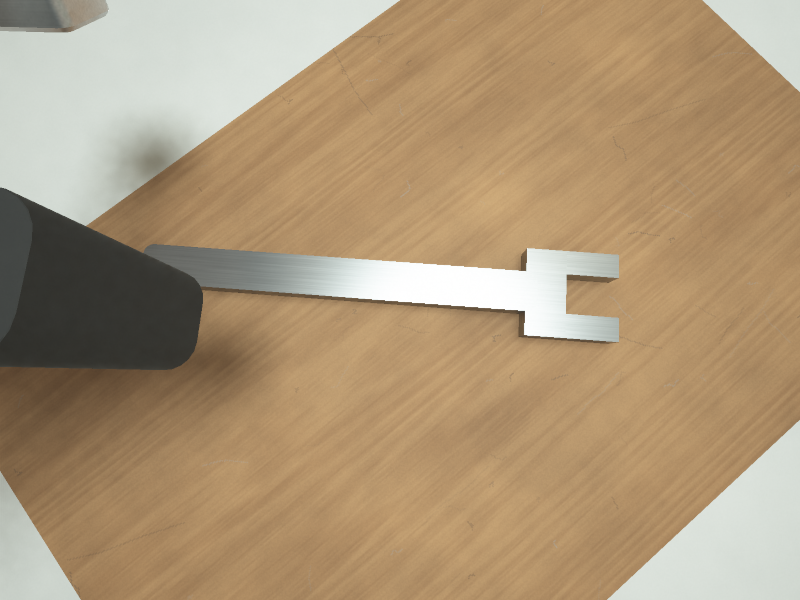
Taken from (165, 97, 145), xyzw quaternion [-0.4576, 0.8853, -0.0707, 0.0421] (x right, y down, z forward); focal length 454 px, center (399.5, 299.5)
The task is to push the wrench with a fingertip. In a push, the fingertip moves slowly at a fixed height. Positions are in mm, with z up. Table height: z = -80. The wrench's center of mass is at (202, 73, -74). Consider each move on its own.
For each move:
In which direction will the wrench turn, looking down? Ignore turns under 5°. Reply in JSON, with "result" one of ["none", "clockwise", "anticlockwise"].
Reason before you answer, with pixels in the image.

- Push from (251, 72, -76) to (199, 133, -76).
Center of mass: (399, 283)
Path: (346, 206) to (302, 359)
Looking along the push, its line passes 37 mm right of the center of mass.
Pushing on the right turns it counterclockwise.
Answer: {"result": "anticlockwise"}

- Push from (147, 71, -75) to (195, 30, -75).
Center of mass: (399, 283)
Path: (471, 374) to (477, 247)
Looking along the push, its line passes 37 mm right of the center of mass.
Pushing on the right turns it counterclockwise.
Answer: {"result": "anticlockwise"}

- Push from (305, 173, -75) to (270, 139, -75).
Center of mass: (399, 283)
Path: (120, 234) to (216, 251)
The line of the push goes through the center of mass.
That leaves almost no lever to turn it.
Answer: {"result": "none"}
